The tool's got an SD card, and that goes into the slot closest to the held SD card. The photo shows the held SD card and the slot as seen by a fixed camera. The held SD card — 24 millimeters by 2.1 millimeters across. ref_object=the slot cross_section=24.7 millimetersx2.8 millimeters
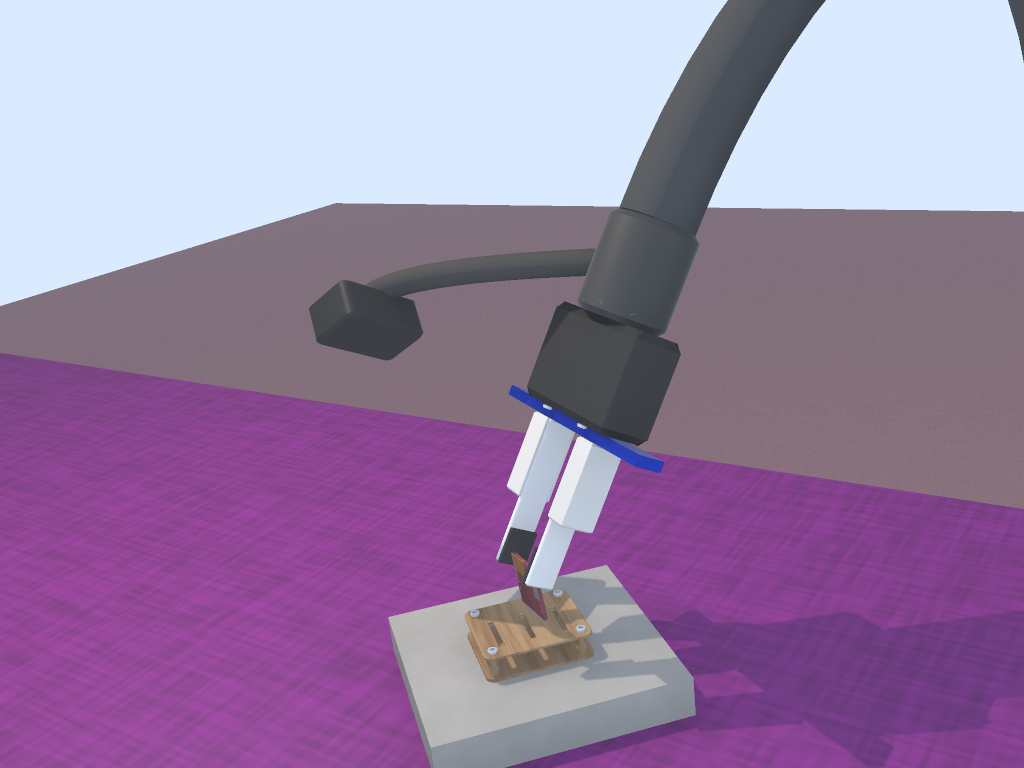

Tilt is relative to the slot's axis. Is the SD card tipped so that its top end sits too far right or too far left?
left

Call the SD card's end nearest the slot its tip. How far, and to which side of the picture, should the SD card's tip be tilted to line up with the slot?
5.3° to the left

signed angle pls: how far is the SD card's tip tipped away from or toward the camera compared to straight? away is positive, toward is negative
+4.7°

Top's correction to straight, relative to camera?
4.7° away from the camera.

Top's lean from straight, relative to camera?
4.7° toward the camera.

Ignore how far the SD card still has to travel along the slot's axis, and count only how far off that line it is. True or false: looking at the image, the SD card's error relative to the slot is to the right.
True

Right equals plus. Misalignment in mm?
5 mm

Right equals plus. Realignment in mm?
-5 mm

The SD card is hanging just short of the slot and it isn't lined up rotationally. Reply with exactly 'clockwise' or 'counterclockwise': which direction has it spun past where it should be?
counterclockwise
